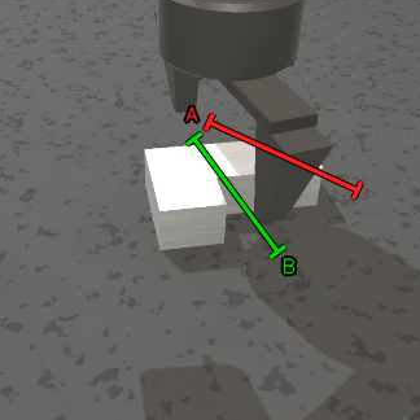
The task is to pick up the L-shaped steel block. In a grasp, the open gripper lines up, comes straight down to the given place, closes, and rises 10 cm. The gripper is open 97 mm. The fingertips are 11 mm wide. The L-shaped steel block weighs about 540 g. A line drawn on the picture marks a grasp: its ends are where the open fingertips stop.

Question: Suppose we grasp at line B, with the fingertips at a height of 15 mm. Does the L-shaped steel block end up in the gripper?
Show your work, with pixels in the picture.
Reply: Open fingertips: (194, 138) and (277, 251)
Way in: clear.
The fingers overlap it by 8 mm from their tips.
Width at the pads: 34 mm
Once gripped, the pads press on it head-on.
Weight: about 540 g
Center of mass: (222, 184), 6 mm horizontally from the middle of where it's gripped
The pads can hold that.
Answer: Yes.
